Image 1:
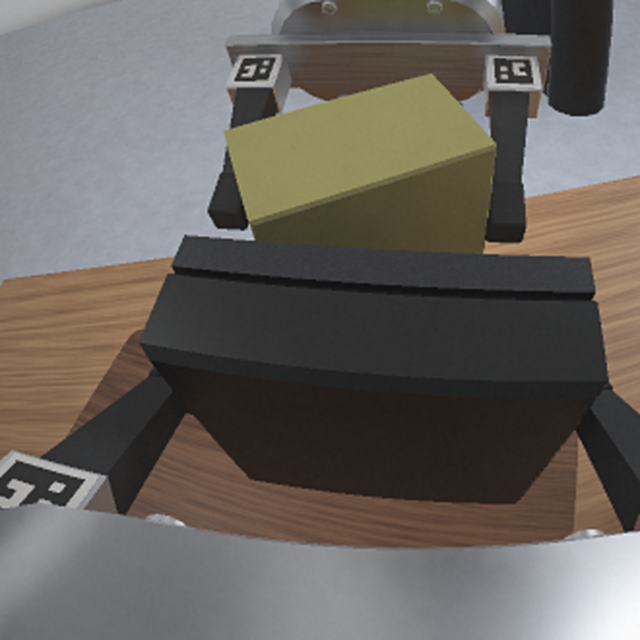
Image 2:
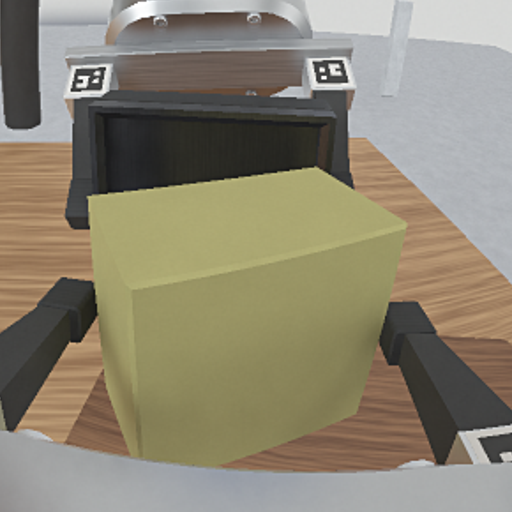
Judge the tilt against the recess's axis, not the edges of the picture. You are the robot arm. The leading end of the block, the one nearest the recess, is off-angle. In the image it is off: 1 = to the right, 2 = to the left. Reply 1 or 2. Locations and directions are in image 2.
2
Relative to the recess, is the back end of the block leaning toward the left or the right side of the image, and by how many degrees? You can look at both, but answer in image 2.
Toward the right side, 28 degrees
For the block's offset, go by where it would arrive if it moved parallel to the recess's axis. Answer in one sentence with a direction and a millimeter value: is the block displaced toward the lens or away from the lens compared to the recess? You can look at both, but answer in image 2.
It is displaced 2.9 mm away from the lens.
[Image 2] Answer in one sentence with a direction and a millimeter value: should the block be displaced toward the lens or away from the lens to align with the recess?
It should be displaced 2.9 mm toward the lens.
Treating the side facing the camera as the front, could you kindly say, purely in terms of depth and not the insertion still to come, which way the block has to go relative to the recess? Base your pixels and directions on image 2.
Toward the front
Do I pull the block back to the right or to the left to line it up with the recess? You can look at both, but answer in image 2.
left
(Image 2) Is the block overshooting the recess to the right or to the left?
right
